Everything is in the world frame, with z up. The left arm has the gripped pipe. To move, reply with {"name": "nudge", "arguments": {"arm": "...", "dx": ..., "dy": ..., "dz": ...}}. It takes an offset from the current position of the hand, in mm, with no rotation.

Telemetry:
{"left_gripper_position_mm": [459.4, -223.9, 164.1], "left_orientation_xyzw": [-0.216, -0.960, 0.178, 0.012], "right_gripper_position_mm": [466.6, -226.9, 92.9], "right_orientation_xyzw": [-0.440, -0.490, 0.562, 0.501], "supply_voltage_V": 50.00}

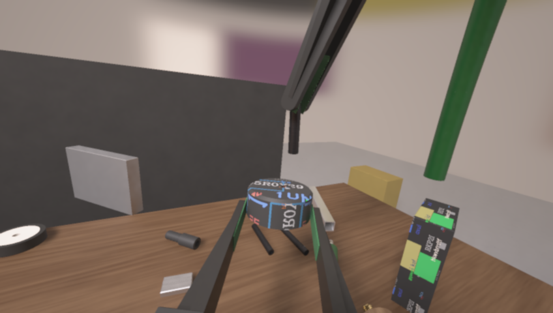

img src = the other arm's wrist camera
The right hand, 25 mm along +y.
{"name": "nudge", "arguments": {"arm": "right", "dx": 0.0, "dy": 25.0, "dz": 0.0}}
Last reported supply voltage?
50.00 V
